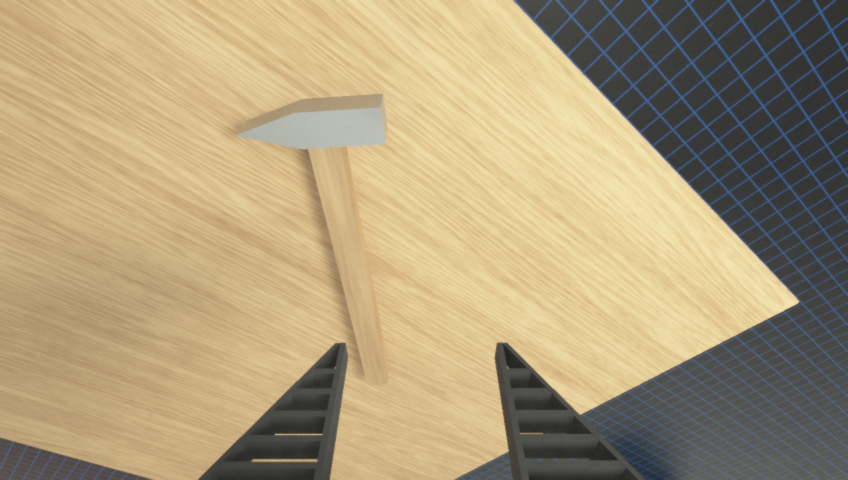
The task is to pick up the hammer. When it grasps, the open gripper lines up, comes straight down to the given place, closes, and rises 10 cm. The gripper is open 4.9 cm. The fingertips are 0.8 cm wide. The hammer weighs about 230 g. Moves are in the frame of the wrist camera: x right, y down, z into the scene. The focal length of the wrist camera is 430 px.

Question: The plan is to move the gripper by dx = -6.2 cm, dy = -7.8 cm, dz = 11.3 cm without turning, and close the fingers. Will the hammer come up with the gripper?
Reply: Yes.

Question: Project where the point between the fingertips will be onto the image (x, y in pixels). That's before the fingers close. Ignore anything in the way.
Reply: (318, 169)

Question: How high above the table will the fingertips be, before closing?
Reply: 0.7 cm

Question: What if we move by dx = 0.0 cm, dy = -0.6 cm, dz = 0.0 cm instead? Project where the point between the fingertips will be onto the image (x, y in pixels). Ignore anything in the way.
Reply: (421, 330)

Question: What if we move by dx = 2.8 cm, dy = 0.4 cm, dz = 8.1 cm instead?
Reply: (476, 318)

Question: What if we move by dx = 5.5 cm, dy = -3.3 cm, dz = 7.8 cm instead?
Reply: (530, 246)

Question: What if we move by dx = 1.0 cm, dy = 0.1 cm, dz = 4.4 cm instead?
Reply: (445, 326)

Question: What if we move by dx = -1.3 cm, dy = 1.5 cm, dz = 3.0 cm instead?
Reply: (389, 367)

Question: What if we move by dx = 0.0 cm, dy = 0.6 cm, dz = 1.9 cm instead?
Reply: (421, 354)

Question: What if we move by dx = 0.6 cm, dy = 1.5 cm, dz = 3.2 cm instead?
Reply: (436, 367)

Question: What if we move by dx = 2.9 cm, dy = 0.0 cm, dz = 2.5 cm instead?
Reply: (495, 333)
